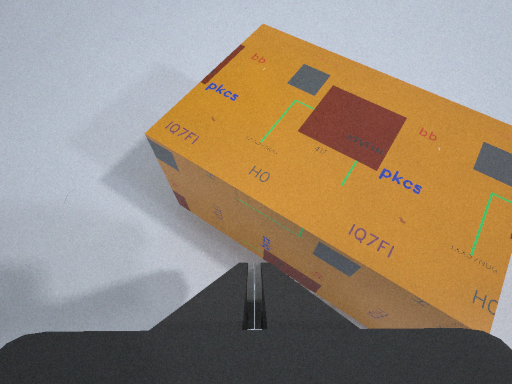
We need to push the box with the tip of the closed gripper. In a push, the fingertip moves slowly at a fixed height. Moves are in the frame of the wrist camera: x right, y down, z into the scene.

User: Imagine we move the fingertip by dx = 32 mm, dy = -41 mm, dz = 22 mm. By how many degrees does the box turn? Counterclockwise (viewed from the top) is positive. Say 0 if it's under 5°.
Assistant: 0
